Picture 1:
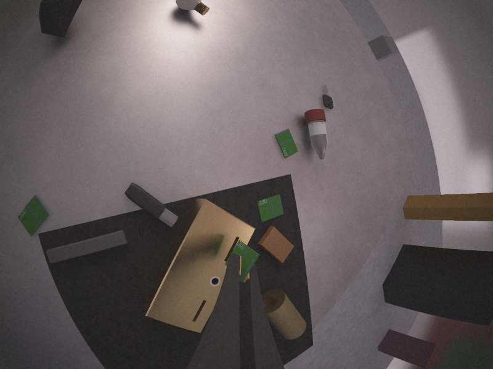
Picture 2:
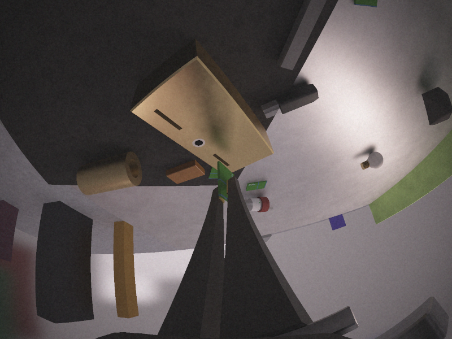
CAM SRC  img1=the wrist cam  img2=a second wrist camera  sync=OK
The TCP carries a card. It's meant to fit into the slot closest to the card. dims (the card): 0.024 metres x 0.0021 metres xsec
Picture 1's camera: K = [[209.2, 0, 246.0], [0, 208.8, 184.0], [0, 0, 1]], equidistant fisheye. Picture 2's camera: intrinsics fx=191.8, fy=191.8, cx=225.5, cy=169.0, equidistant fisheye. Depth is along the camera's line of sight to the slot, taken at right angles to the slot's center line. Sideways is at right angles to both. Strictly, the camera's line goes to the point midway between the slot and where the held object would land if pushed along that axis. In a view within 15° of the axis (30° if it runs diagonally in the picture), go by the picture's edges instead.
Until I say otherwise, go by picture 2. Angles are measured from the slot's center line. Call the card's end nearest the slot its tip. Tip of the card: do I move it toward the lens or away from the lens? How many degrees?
Toward the lens, 6°
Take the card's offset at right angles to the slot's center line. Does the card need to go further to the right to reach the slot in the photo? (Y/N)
N
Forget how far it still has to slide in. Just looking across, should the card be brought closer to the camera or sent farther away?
farther away
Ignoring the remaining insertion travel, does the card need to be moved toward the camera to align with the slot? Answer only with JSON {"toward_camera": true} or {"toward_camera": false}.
{"toward_camera": false}
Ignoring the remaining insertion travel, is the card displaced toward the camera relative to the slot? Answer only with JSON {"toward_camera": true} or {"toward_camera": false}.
{"toward_camera": true}
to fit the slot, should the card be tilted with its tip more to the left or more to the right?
left
